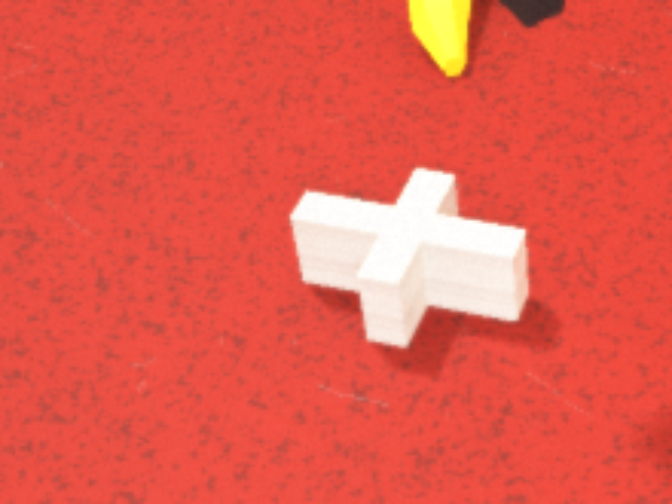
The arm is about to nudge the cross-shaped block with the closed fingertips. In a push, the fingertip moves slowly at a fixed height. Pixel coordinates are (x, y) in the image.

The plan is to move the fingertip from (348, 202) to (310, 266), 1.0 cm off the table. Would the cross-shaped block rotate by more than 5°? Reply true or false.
true
